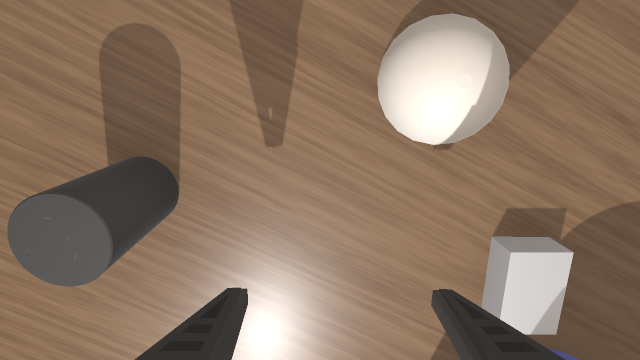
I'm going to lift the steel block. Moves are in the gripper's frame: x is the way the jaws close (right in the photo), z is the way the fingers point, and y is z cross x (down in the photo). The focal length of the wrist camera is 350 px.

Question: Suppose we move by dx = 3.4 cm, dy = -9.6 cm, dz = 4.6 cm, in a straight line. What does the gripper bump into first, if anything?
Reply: The dome
